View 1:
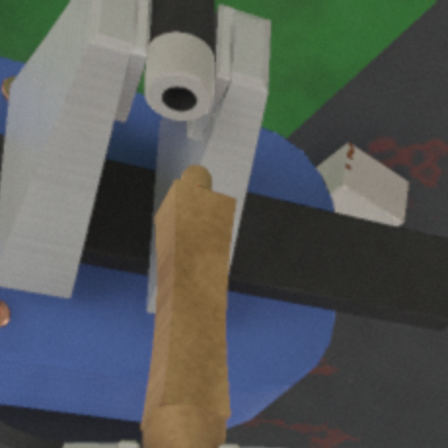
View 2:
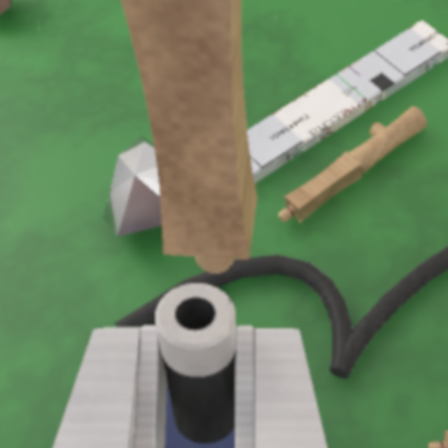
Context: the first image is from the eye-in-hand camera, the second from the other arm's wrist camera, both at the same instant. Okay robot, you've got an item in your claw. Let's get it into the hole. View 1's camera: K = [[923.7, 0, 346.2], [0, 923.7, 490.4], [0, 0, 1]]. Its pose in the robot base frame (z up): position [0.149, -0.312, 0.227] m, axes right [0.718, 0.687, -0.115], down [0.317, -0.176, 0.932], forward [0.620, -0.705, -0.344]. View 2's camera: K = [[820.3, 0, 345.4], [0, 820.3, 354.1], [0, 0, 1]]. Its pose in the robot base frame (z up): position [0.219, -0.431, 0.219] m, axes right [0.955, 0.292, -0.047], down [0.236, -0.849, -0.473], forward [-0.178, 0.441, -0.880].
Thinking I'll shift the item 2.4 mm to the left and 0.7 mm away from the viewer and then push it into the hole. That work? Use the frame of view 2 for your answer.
Not yet. Swing the item's rear end 2.6 deg toward the viewer, pivoting on its leading end. Then make that move, and guide it straight in.
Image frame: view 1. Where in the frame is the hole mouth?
(179, 99)
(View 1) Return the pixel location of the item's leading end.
(197, 173)
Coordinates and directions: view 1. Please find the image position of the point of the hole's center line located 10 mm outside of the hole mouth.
(177, 169)
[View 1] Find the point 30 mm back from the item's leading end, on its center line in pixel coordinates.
(186, 403)
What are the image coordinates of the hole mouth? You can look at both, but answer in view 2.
(195, 313)
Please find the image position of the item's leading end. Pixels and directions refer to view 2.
(215, 261)
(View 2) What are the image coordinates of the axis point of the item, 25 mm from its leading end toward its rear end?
(189, 22)
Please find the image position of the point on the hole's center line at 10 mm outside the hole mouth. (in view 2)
(188, 253)
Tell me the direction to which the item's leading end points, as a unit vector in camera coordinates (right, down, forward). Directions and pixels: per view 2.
[-0.06, 0.55, 0.83]
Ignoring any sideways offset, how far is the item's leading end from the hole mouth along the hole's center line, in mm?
9.4 mm
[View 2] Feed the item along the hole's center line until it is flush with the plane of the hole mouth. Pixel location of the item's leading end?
(219, 317)
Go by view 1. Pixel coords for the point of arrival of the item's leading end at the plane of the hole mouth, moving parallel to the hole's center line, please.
(198, 107)
